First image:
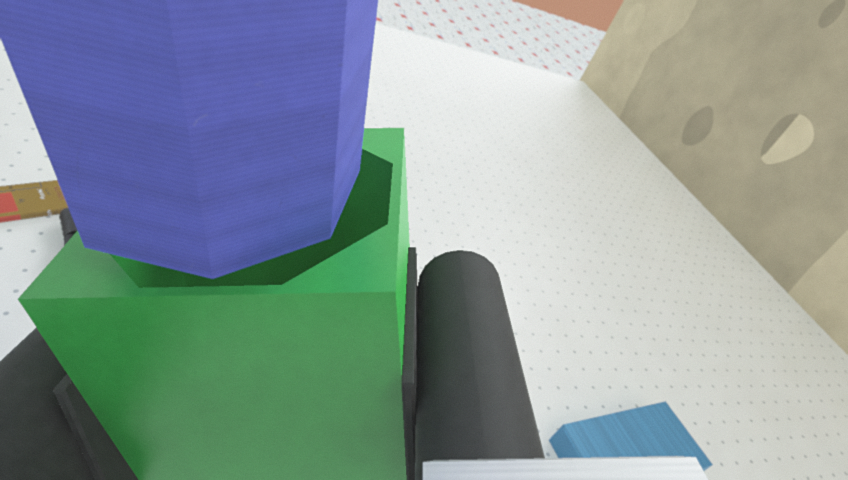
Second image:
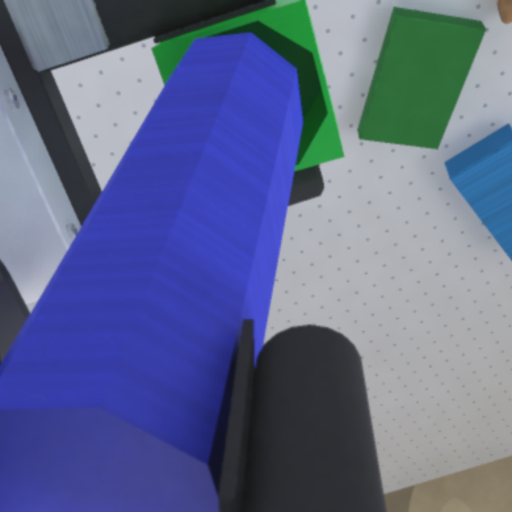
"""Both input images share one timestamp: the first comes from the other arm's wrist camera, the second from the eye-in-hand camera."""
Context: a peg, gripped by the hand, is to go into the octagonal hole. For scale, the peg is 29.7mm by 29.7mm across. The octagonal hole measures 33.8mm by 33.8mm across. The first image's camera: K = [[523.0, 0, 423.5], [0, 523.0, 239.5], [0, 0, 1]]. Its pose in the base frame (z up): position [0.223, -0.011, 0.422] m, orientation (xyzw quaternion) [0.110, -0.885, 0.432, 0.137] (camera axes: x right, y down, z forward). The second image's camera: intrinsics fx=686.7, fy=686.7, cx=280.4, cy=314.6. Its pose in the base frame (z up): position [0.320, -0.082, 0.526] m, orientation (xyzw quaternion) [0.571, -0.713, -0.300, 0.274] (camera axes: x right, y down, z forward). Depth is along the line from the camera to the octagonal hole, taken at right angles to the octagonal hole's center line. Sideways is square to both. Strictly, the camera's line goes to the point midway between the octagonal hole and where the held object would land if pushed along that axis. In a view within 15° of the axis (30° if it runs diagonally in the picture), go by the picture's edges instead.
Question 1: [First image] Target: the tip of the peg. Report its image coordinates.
(219, 170)
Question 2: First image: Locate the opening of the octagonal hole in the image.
(253, 194)
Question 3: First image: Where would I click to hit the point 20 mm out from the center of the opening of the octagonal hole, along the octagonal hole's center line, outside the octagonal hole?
(210, 24)
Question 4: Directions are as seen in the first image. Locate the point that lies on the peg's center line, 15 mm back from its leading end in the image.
(203, 44)
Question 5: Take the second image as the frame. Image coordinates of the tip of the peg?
(235, 102)
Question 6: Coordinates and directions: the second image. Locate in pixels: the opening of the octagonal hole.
(250, 104)
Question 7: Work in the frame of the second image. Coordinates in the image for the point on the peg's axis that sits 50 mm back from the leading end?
(191, 220)
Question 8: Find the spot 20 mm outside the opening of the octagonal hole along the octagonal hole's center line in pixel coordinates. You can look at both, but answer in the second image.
(244, 122)
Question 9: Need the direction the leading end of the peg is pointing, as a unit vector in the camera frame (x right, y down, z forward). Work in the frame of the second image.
[0.10, -0.64, 0.76]
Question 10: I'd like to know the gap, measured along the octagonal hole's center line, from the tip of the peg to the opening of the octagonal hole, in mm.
5 mm
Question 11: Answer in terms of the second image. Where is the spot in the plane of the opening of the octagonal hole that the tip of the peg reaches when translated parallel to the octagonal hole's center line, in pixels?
(237, 98)
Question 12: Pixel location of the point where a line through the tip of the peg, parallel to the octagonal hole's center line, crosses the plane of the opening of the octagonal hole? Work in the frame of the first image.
(229, 206)
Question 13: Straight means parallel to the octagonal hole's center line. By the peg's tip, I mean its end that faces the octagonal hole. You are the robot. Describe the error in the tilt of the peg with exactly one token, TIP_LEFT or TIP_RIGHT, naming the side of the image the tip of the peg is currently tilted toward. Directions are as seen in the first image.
TIP_LEFT
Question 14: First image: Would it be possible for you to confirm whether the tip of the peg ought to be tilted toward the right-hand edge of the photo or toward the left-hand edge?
It ought to be tilted toward the right-hand edge.
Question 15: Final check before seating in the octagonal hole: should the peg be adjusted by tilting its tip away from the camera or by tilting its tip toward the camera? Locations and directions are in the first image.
It should be adjusted by tilting its tip 12° toward the camera.
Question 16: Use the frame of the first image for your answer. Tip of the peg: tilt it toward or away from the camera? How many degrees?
Toward, 12°
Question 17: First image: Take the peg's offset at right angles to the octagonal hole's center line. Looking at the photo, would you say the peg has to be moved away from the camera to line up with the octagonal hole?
Yes
